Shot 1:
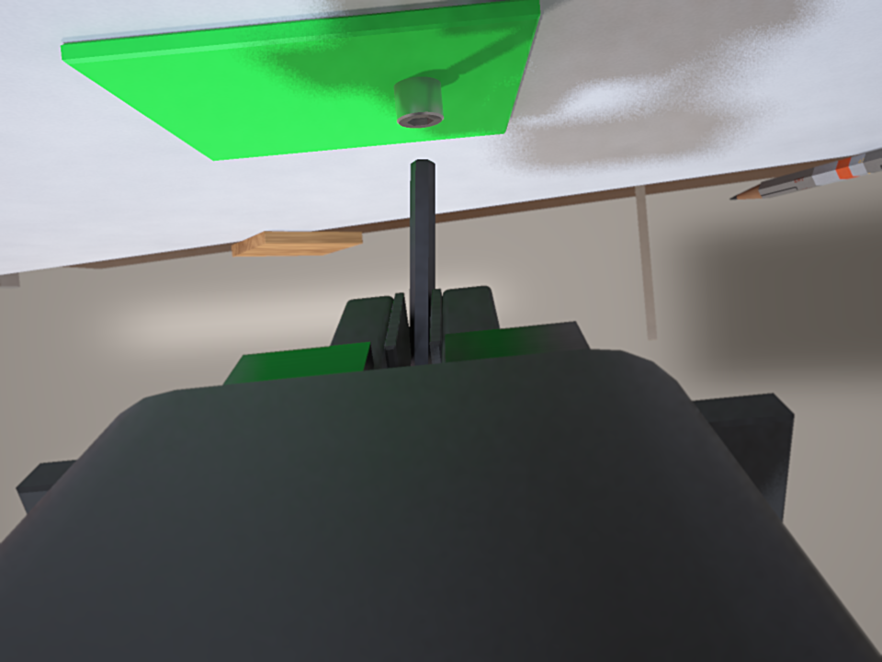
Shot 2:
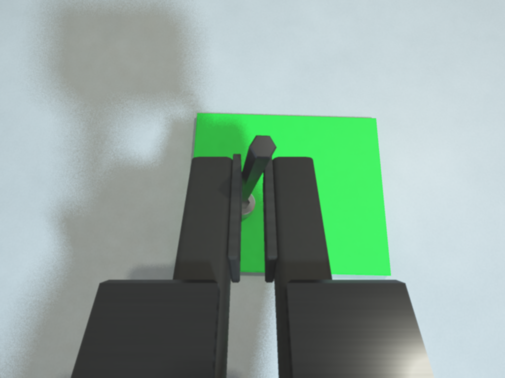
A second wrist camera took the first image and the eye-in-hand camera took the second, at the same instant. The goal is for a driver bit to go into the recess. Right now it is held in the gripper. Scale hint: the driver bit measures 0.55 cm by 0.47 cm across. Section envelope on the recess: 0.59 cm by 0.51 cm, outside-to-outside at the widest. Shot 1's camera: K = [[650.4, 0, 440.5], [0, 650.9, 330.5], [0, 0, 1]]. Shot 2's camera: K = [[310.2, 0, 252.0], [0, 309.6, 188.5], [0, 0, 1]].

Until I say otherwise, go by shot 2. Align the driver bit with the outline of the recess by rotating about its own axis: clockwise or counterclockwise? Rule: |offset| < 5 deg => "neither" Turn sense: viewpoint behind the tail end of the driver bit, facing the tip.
neither

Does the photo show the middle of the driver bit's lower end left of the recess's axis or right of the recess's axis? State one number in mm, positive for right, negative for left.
0.3

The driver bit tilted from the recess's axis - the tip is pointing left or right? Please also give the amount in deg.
5 deg left

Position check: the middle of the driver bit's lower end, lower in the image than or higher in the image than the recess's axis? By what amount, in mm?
0.6 mm higher

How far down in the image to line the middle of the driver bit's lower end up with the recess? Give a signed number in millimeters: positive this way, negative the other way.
0.6

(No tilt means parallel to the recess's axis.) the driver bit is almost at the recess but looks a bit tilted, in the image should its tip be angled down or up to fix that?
its tip should be angled down.

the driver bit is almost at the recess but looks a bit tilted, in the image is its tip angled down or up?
its tip is angled up.
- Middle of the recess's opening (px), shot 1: (420, 121)
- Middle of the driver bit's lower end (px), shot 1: (422, 162)
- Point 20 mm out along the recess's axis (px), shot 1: (428, 215)
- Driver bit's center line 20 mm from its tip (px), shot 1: (422, 255)
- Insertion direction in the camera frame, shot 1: [-0.09, -1.00, -0.02]
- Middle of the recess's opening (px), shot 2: (242, 202)
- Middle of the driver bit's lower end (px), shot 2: (243, 195)
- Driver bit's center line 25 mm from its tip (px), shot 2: (248, 181)
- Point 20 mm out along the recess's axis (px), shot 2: (241, 188)
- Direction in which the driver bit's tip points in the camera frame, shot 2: [-0.10, 0.19, 0.98]
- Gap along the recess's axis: 8.5 mm
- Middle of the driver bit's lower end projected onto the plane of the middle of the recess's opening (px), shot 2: (243, 200)
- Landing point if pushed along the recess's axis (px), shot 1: (419, 122)

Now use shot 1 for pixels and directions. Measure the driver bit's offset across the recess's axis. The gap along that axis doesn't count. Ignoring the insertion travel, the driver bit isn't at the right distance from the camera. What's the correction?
Bring it closer to the camera.

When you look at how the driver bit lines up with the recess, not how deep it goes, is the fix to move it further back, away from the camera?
No
